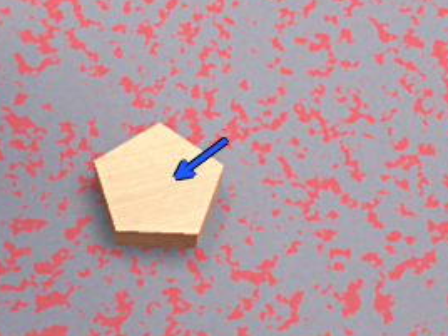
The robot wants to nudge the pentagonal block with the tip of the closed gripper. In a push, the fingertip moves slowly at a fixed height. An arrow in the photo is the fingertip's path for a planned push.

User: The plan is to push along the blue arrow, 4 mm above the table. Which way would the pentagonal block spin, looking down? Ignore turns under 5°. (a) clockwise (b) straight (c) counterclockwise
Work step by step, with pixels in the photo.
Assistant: The push goes from (224, 141) to (177, 176).
In the photo, it goes mostly left.
The center of mass is at (157, 189).
The push's line passes through the center of mass.
Pushing left, through the center of mass, slides it with almost no turn.
Answer: b
